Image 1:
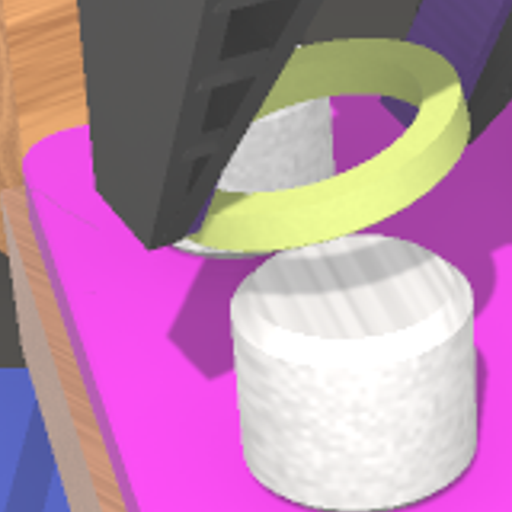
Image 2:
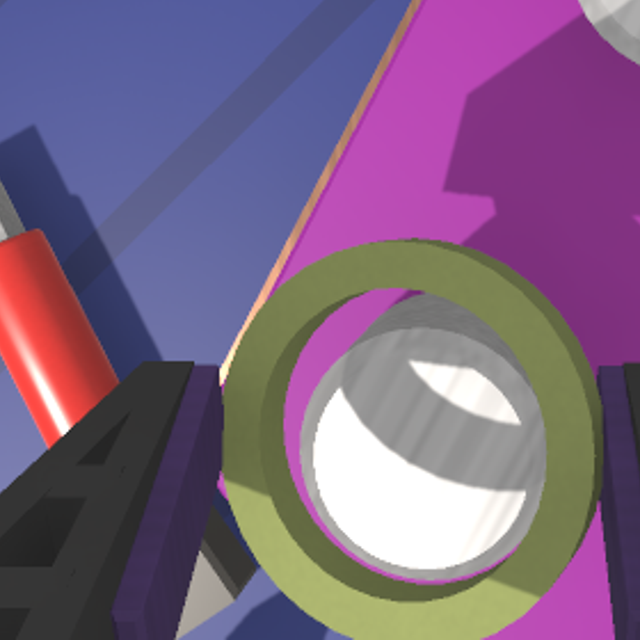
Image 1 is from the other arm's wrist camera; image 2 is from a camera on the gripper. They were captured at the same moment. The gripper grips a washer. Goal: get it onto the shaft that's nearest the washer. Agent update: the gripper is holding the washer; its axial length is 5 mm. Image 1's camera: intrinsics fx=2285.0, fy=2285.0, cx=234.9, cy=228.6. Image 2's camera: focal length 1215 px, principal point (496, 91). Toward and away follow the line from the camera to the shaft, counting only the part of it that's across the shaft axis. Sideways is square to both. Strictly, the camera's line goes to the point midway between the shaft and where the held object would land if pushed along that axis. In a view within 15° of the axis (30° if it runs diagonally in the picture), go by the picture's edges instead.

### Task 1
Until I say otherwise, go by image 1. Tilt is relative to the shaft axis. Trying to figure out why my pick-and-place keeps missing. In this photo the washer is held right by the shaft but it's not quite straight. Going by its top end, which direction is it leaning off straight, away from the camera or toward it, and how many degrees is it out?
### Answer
Toward the camera, 2°
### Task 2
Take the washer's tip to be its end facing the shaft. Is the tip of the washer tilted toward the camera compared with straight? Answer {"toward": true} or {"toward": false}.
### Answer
{"toward": false}
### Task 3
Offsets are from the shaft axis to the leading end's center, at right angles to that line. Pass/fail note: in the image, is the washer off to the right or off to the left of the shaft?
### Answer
Off to the left
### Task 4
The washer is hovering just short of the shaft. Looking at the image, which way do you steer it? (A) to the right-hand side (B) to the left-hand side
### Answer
A
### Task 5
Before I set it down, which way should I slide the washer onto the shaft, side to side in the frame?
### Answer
Right
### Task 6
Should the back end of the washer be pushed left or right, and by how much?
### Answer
Right, 12°
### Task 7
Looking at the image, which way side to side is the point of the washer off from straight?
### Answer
Right
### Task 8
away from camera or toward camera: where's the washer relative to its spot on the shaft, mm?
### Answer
away from camera, 6 mm
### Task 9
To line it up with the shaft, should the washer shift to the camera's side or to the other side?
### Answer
the camera's side
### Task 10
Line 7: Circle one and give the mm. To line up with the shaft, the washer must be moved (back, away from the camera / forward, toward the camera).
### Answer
Forward, toward the camera, 6 mm
